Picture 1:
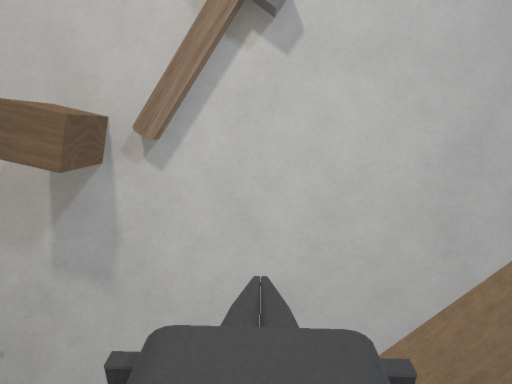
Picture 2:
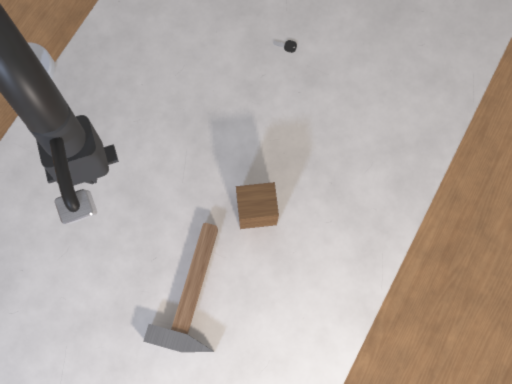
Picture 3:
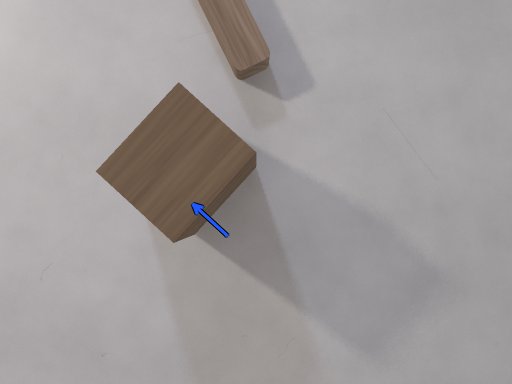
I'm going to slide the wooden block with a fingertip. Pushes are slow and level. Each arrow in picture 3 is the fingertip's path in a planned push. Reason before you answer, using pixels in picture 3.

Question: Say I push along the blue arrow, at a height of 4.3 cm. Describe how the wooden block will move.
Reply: Center of mass: (187, 169)
Path: (227, 235) to (193, 204)
Looking along the push, its line passes 1.3 cm left of the center of mass.
Pushing on the left turns it clockwise.
Answer: It slides, and turns clockwise by about 5° (seen from above).
